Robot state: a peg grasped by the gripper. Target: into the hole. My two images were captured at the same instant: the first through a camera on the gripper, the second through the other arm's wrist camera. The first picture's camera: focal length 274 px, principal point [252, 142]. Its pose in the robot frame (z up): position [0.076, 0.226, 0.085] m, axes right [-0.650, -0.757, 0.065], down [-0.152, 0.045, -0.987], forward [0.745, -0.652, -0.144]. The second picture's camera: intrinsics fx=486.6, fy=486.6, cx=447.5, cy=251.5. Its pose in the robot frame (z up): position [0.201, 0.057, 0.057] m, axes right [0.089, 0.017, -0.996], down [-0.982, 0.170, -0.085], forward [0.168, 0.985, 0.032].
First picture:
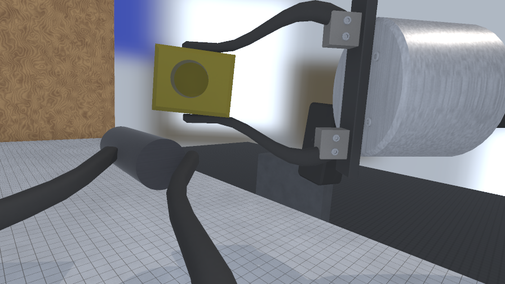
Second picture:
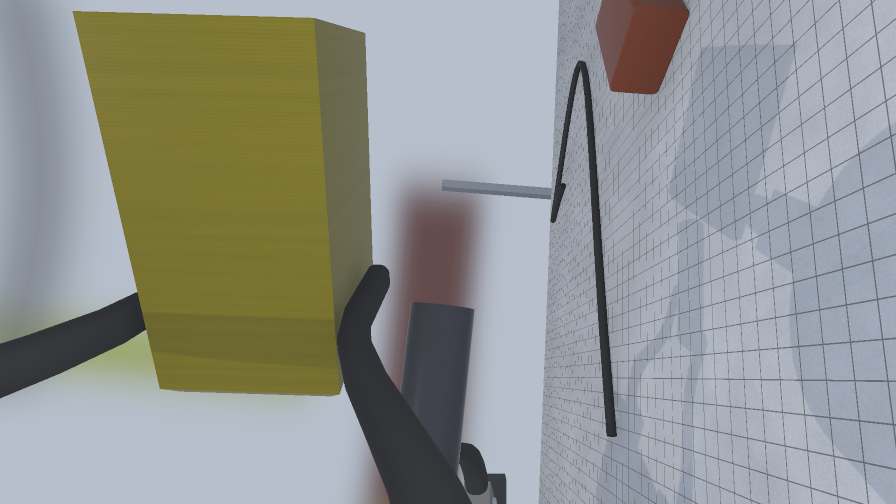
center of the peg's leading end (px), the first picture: [121, 145]
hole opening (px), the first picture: [189, 79]
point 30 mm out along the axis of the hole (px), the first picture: [184, 76]
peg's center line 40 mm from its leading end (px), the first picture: [154, 160]
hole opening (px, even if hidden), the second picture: [283, 337]
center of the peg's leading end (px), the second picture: [442, 306]
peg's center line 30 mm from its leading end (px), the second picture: [429, 420]
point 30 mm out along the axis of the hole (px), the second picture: [296, 447]
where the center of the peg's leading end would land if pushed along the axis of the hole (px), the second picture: [443, 286]
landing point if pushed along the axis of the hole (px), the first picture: [125, 142]
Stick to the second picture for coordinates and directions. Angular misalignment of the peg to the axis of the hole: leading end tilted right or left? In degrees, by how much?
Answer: right, 10°
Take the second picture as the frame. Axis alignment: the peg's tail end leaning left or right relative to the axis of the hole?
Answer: left
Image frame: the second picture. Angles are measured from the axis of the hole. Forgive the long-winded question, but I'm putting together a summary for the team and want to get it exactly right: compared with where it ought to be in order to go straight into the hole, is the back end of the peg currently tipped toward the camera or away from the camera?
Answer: Toward
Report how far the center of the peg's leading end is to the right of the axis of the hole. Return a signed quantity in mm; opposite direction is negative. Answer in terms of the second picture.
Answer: 37.8
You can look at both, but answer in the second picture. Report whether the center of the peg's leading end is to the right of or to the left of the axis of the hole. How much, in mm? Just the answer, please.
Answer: right, 37.8 mm
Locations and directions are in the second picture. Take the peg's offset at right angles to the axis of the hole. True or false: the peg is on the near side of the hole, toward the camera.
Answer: False
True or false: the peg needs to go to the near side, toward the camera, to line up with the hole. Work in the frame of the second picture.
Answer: True
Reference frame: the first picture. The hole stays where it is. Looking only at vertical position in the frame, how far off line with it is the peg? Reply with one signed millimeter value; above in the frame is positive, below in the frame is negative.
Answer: -29.9 mm
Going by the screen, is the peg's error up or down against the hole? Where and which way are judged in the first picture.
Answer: The error is down on the screen.
